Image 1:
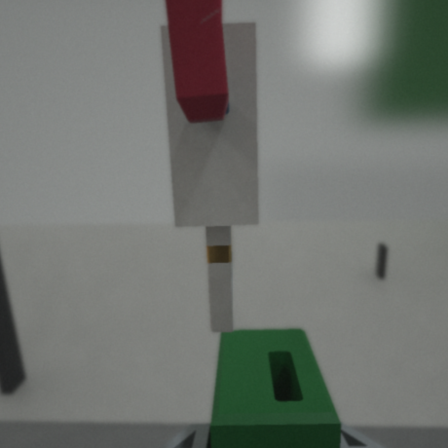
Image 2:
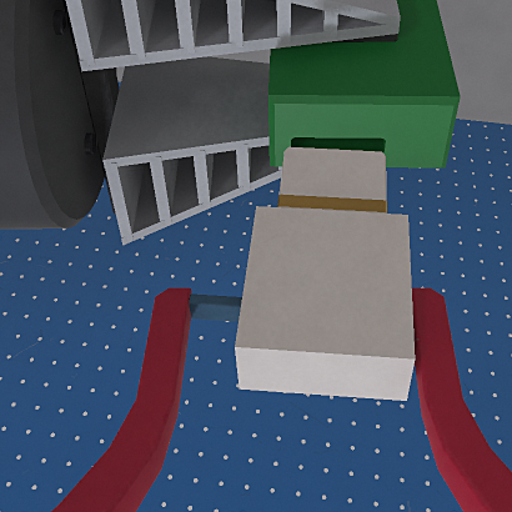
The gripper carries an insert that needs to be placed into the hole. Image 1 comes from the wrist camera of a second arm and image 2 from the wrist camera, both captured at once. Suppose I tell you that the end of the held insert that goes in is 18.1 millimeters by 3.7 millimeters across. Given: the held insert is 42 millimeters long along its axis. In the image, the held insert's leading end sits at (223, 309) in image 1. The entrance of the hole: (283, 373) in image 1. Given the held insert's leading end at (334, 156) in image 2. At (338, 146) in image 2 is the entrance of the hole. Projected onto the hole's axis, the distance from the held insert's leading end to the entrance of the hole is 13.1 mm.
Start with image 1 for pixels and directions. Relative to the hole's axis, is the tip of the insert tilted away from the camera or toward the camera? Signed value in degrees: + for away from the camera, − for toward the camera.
4
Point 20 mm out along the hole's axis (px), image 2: (342, 223)
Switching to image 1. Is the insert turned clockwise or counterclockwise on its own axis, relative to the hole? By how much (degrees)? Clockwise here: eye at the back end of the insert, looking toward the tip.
1° counterclockwise
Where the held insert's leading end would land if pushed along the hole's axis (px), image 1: (225, 378)
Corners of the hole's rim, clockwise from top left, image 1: (267, 351), (290, 351), (304, 401), (275, 401)
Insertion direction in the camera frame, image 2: [0.00, -0.66, 0.75]
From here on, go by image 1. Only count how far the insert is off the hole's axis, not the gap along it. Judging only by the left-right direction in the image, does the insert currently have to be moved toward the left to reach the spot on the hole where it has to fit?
No
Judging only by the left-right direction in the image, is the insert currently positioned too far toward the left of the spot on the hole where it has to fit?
Yes
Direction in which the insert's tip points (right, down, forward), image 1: [0.03, 0.95, 0.30]
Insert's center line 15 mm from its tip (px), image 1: (220, 225)
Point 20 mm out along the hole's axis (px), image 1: (283, 267)
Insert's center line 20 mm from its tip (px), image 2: (330, 245)
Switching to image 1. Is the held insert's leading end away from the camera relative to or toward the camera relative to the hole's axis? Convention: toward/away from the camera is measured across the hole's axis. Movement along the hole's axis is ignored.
Toward
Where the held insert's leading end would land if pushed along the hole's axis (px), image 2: (332, 107)
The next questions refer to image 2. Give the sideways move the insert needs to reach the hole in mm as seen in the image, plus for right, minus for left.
+0.7 mm
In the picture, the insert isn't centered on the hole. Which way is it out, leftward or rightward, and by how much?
Leftward, 0.7 mm
